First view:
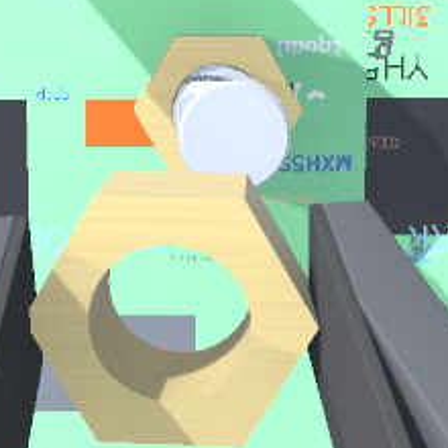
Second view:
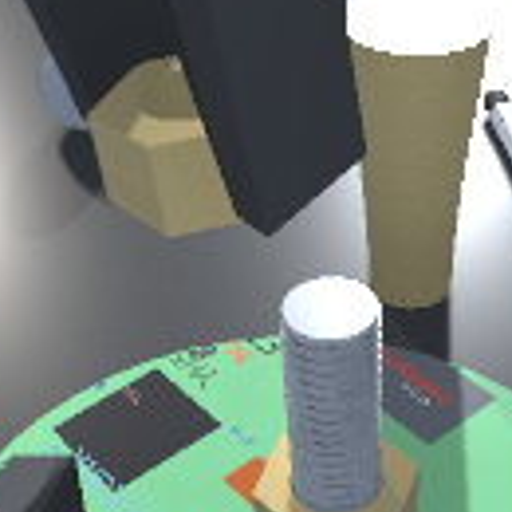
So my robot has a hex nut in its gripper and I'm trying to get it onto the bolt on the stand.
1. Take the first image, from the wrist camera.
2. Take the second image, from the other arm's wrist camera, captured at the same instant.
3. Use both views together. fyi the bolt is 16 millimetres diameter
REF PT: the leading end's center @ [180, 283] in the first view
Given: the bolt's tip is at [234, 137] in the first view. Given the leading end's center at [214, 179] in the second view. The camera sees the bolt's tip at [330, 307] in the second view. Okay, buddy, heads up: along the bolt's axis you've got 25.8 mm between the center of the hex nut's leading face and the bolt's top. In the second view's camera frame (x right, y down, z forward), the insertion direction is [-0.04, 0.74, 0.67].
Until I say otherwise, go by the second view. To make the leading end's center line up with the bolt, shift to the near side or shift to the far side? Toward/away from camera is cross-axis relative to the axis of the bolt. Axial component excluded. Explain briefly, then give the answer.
Leading end at [214, 179], bolt at [330, 307]
Gap along the axis ≈ 25.8 mm
Pushed straight on, it lands at [228, 321]
Its miss has a component of 7.2 px to the near side
Scale that way ≈ 4.3 px/mm
Offset = 7.2 / 4.3 = 1.7 mm
So: Far side

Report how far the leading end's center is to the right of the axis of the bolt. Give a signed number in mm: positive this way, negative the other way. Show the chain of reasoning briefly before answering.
Leading end at [214, 179], bolt at [330, 307]
Gap along the axis ≈ 25.8 mm
Pushed straight on, it lands at [228, 321]
Its miss has a component of 102.4 px left
Scale that way ≈ 6.63 px/mm
Offset = 102.4 / 6.63 = 15.4 mm
So: -15.4

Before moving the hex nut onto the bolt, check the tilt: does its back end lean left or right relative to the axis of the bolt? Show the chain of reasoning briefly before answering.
Leading end at [214, 179]
10 mm back along its center line: [201, 114]
If it were straight, that would be at [208, 116]
The difference has a component of 6.8 px left
At about 7.52 px/mm, that's 6.8 / 7.52 = 0.9 mm
Its back end leans asin(0.9 / 10) = 5° that way, so its leading end points right
So: Left

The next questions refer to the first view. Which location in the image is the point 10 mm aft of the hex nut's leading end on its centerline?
[172, 312]

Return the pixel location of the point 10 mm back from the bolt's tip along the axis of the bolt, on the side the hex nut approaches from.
[240, 146]

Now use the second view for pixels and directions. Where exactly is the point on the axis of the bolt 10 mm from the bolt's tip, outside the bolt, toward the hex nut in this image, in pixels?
[328, 255]

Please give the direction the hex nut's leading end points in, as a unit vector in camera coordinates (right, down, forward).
[0.06, 0.77, 0.63]

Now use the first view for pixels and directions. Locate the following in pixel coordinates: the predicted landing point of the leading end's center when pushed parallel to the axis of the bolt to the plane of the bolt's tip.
[176, 233]

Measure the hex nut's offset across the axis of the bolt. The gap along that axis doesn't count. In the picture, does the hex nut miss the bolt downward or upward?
It misses downward in the picture.

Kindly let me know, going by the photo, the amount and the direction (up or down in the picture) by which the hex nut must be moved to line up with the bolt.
Up, 13.4 mm

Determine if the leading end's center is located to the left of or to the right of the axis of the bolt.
Left

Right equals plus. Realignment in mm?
7.9 mm
